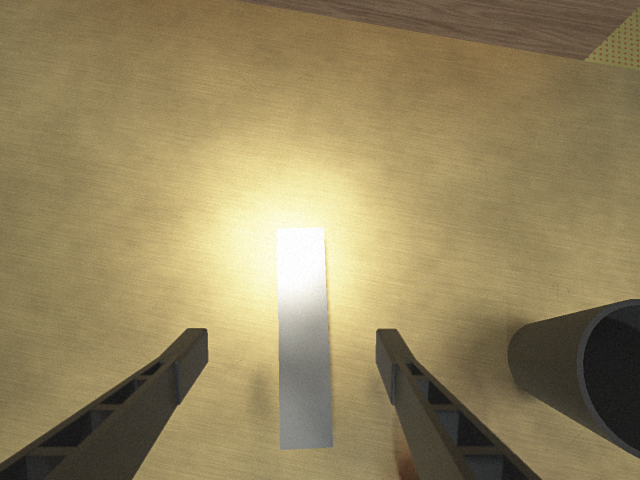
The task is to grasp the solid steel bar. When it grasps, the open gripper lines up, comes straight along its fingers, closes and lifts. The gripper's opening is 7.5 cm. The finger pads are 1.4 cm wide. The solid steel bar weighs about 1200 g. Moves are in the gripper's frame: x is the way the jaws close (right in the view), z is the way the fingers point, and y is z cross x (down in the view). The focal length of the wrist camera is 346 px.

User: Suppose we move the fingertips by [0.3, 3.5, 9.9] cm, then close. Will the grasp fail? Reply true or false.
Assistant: false
